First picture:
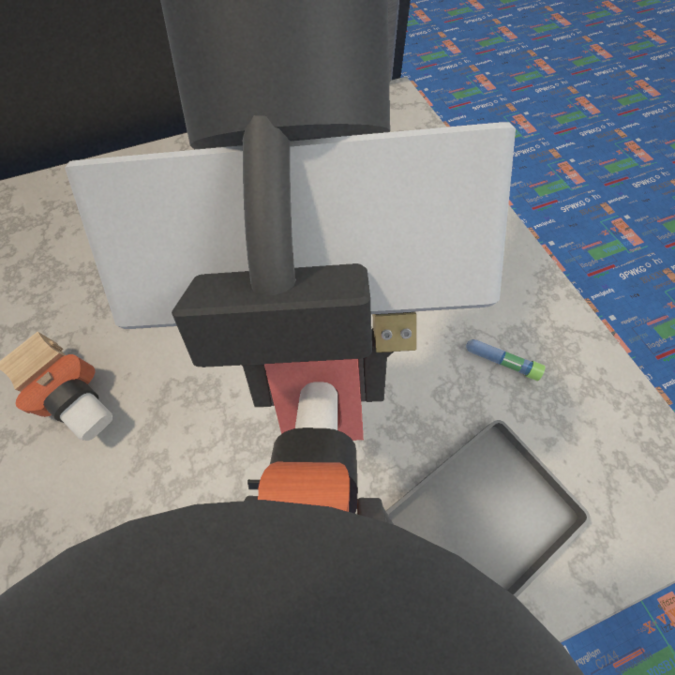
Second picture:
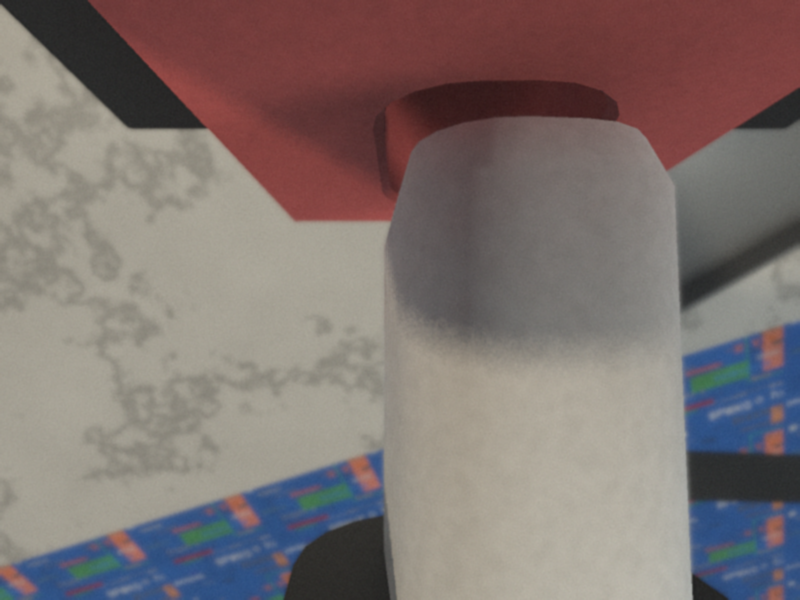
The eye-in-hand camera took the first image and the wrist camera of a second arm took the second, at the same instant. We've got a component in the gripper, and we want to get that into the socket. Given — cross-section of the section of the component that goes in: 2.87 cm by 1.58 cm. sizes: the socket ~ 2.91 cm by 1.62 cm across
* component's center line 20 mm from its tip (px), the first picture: [316, 440]
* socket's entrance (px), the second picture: [476, 165]
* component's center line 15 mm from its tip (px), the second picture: [496, 388]
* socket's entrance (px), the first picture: [321, 409]

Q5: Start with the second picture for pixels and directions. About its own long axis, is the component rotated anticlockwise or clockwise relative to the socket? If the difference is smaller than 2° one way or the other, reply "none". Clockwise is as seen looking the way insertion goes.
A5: clockwise
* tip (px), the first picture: [319, 404]
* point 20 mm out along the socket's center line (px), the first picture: [318, 443]
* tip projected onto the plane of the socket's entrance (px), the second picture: [492, 135]
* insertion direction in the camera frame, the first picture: [0.02, -0.55, 0.84]
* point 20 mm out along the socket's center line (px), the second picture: [479, 389]

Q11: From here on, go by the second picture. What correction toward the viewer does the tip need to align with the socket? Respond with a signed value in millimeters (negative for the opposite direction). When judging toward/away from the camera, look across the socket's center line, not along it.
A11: -6.8

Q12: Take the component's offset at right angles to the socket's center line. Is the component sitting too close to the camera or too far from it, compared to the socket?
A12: Too close
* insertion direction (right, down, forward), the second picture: [0.00, -1.00, 0.07]

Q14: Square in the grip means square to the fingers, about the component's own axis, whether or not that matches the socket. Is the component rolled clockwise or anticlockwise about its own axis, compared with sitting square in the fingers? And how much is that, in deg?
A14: 0°
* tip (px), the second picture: [493, 189]
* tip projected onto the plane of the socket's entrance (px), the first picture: [320, 398]

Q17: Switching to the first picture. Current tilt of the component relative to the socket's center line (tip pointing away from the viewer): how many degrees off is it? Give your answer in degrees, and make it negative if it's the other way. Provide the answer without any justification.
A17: 0
